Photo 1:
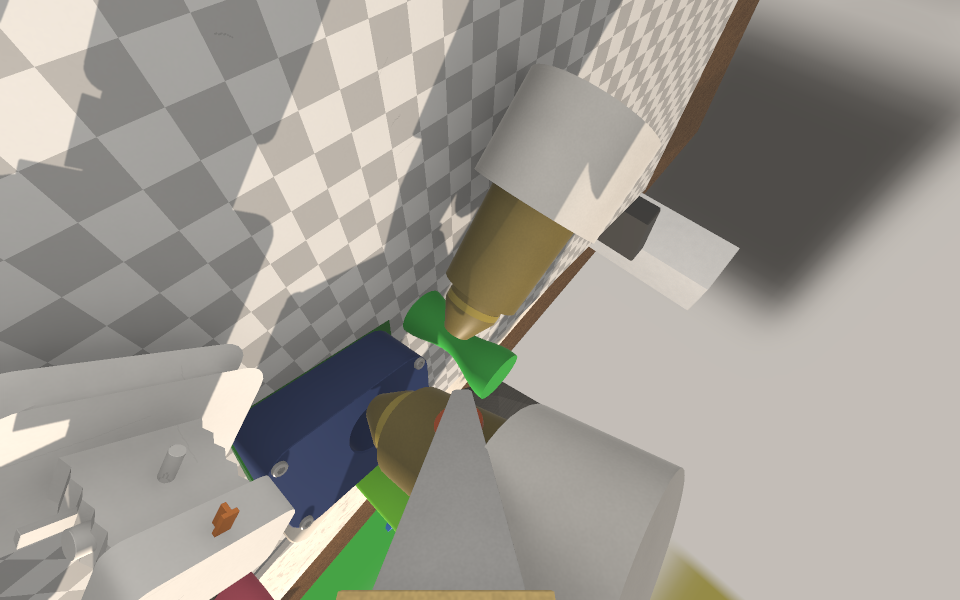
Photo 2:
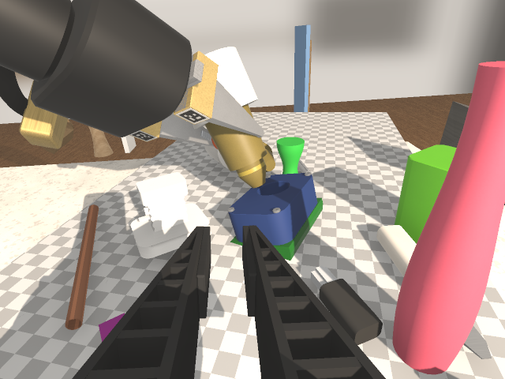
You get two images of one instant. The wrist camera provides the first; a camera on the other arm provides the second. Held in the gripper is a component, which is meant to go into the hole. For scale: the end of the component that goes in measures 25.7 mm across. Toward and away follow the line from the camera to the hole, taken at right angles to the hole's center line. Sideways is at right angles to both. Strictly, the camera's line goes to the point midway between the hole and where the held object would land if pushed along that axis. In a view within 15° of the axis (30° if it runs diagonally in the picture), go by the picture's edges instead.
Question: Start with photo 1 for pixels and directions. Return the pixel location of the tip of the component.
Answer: (379, 408)

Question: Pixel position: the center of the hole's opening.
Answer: (377, 423)

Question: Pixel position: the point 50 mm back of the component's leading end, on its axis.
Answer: (470, 467)

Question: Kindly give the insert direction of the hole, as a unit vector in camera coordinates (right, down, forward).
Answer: [-0.77, -0.41, 0.49]

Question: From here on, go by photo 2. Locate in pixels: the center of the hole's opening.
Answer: (273, 187)

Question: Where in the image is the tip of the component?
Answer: (258, 184)

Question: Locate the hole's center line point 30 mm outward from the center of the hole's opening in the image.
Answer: (264, 155)

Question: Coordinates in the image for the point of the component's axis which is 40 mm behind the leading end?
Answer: (239, 143)

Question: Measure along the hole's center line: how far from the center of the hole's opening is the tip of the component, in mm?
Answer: 3.3 mm

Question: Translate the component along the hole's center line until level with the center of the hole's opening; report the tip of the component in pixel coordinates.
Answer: (259, 188)

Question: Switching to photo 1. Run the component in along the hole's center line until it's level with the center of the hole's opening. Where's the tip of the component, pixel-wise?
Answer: (374, 404)

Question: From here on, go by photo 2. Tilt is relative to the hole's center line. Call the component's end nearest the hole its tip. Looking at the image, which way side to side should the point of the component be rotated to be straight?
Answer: Left

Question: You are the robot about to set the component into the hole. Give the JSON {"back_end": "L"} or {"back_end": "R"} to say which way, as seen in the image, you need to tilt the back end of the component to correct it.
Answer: {"back_end": "R"}

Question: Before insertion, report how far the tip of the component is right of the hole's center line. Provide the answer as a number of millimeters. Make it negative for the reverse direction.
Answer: -11.4

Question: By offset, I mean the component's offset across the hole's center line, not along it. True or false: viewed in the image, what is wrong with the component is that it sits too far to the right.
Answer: False

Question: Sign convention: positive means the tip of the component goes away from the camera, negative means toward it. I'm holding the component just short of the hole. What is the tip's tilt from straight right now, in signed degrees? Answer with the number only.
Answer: -7

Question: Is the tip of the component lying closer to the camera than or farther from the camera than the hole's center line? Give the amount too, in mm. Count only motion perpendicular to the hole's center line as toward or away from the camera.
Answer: Farther, 7.4 mm
